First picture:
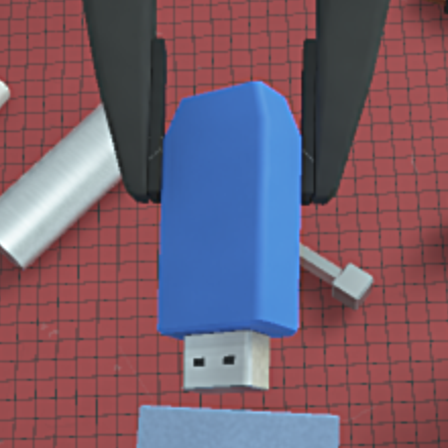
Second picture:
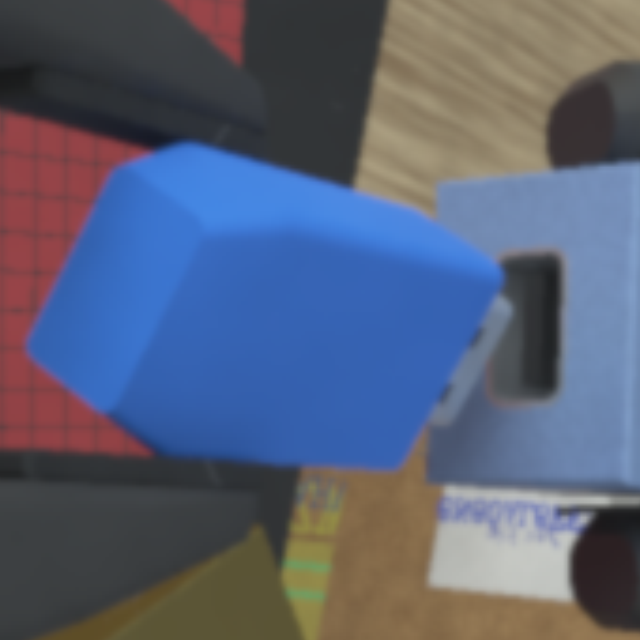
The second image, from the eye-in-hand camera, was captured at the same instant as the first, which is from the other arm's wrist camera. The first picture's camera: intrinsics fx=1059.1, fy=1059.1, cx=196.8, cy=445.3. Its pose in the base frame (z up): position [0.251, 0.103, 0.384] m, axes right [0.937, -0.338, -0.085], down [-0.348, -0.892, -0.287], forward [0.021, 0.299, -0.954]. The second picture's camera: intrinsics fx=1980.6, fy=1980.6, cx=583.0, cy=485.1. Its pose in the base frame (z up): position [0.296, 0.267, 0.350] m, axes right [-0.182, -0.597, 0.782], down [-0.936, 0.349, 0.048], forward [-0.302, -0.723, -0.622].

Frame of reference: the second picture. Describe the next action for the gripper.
Swing the held cable connector's back end 8.3° to the far side, pivoting on its leading end. Roll it 31.6° counterclockwise, as seen from its back end. Move the held cable connector 2.9 mm toward the top of the picture and 2.3 mm to the near side. Then guide it straight in.
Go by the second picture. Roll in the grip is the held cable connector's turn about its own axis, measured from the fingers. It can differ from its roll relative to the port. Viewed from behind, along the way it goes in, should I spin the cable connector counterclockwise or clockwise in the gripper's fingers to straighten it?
counterclockwise
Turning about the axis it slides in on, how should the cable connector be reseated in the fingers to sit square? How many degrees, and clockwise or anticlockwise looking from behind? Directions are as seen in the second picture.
31.6 degrees anticlockwise
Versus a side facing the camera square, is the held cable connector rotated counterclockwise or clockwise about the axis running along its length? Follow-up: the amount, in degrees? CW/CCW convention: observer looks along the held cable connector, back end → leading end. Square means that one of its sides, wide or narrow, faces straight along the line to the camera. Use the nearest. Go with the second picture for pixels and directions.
21.9° clockwise
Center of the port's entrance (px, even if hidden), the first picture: (239, 427)
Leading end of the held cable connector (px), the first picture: (225, 390)
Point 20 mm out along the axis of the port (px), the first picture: (247, 290)
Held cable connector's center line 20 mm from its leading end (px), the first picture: (228, 252)
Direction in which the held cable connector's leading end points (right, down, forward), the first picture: [-0.03, 1.00, -0.07]
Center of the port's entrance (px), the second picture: (526, 327)
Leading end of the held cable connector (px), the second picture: (454, 349)
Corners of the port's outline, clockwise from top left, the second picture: (495, 256), (564, 251), (558, 400), (490, 401)
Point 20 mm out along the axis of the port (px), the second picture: (369, 294)
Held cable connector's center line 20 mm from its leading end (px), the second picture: (316, 325)
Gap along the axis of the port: 5.9 mm
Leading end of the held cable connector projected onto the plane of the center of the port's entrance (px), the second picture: (497, 357)
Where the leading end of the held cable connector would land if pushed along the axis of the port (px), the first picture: (223, 431)
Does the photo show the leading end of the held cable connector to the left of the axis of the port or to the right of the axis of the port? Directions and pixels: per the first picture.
Left
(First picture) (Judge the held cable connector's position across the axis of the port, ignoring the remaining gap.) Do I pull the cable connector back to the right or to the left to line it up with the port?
right
